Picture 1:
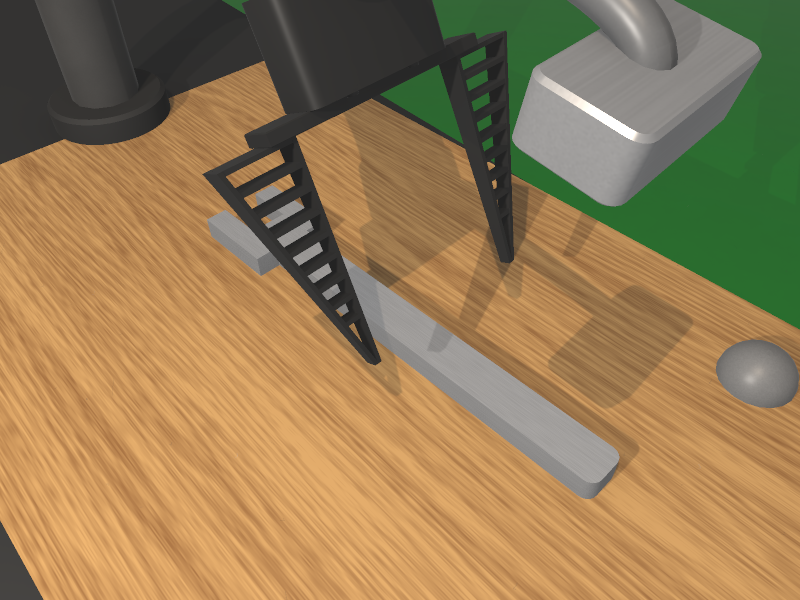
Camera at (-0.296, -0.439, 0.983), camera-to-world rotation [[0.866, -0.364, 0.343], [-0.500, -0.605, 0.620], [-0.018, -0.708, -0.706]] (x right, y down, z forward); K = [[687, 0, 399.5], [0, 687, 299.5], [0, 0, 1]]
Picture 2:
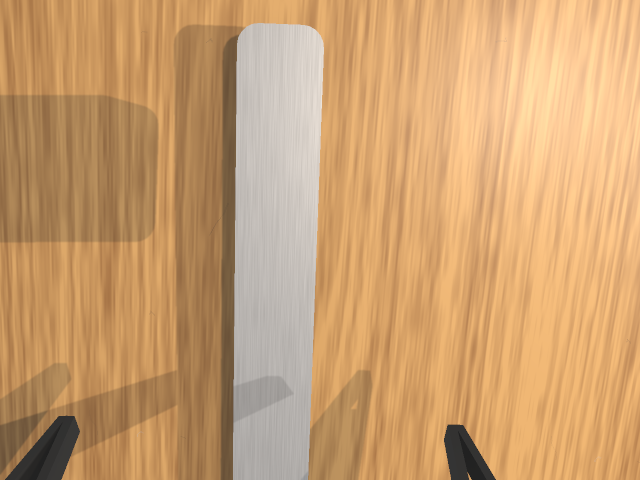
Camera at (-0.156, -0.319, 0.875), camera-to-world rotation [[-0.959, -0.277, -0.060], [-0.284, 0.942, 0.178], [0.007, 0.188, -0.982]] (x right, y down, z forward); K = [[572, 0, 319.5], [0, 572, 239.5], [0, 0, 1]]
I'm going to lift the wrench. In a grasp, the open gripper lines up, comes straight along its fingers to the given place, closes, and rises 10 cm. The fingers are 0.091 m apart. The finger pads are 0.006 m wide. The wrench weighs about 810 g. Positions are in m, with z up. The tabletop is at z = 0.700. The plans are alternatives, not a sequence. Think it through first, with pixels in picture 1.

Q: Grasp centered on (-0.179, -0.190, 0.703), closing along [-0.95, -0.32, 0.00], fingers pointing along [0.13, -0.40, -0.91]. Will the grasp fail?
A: Open fingertips: (308, 354) and (419, 267)
Their height above the table: 0.003 m
Way in: clear.
The fingers overlap it by 0.013 m from their tips.
Width at the pads: 0.023 m
Once gripped, the pads press on it head-on.
Weight: about 810 g
Center of mass: (373, 307)
The pads can hold that.
Answer: No

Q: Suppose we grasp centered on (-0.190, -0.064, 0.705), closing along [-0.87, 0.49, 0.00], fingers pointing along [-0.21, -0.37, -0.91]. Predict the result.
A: Open fingertips: (198, 198) and (333, 195)
Their height above the table: 0.005 m
Way in: clear.
The fingers overlap it by 0.008 m from their tips.
They meet a corner or a slope.
That's too steep for friction to hold.
Answer: It slips out as the fingers close.
